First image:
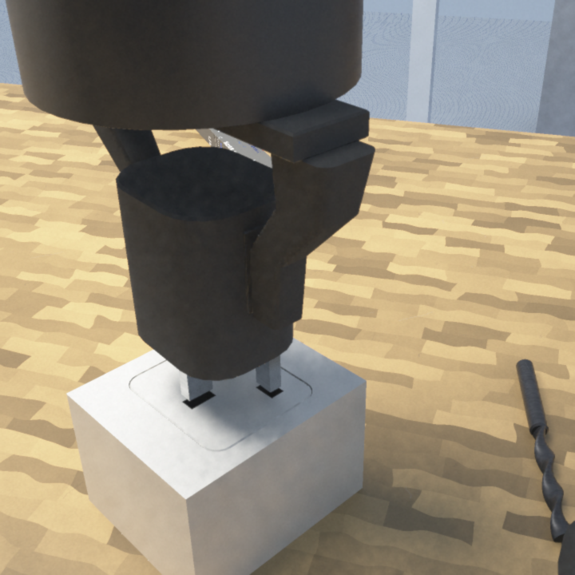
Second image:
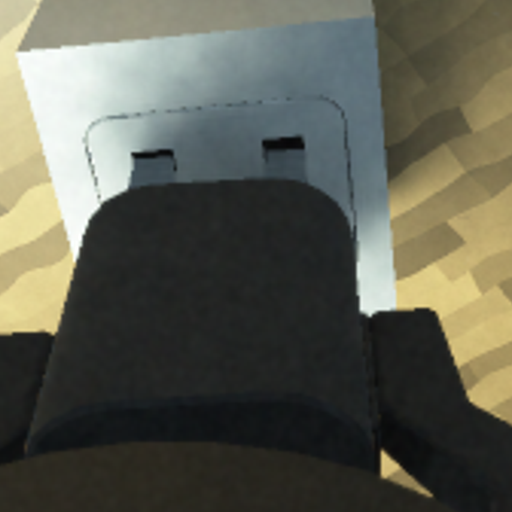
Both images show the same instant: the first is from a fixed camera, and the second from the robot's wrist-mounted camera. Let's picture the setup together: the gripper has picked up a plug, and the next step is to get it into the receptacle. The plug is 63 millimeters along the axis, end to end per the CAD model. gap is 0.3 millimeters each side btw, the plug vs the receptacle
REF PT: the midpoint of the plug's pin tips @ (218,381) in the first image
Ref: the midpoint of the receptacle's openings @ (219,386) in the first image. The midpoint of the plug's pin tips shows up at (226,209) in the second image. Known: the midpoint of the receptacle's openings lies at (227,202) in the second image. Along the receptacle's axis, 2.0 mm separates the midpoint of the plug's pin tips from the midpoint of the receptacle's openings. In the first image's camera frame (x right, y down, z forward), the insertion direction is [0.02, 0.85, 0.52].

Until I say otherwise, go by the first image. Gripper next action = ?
Twist the plug 3 deg counterclockwise, as seen from its back end. Then guide it straight in.

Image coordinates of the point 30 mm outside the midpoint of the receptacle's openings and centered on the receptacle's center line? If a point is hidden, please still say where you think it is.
(212,298)

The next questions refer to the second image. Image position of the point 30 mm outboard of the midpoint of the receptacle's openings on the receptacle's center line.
(218,315)

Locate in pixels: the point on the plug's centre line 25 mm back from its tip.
(219,302)

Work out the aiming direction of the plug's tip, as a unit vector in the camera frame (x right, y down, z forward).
[-0.04, -0.54, 0.84]

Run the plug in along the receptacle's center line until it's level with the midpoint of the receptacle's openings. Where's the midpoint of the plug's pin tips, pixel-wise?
(227,202)

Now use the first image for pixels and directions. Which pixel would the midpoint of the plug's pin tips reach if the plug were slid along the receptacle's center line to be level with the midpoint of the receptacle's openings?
(219,387)
